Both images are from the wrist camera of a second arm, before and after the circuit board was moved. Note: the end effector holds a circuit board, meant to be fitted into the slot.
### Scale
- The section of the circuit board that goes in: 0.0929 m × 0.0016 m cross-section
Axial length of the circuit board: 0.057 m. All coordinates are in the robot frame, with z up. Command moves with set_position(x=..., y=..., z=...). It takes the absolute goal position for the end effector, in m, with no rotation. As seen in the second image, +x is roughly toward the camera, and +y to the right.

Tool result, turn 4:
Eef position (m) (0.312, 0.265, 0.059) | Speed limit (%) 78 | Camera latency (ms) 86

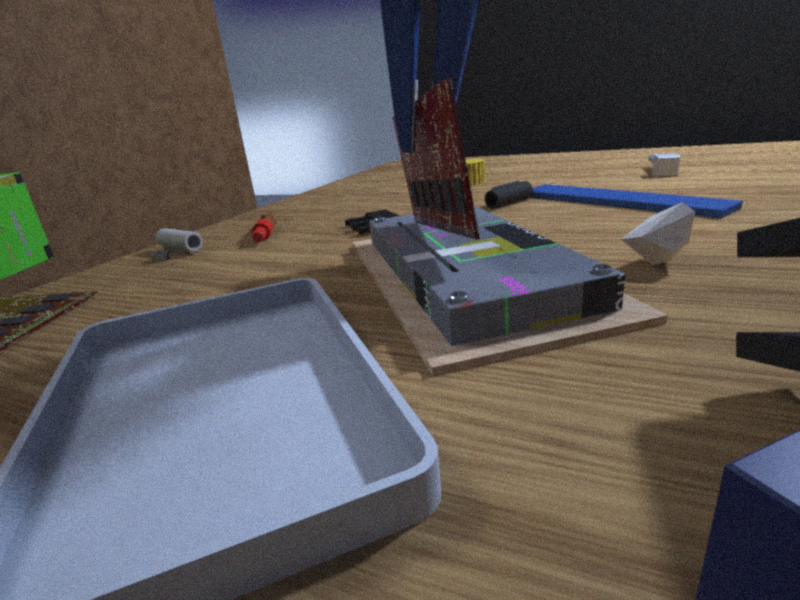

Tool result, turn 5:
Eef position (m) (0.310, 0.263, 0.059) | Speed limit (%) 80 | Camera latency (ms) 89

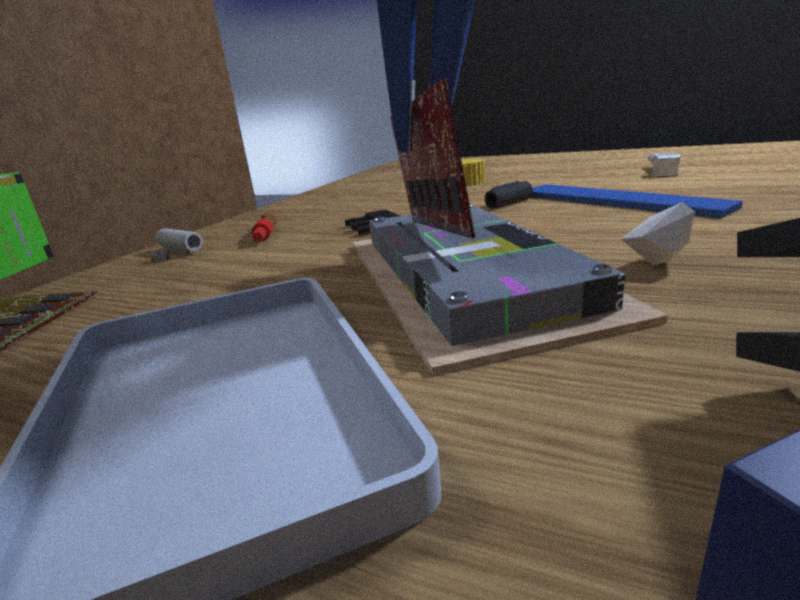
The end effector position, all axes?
(0.310, 0.263, 0.059)
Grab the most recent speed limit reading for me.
80%
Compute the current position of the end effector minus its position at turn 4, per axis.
(-0.002, -0.002, 0.000)
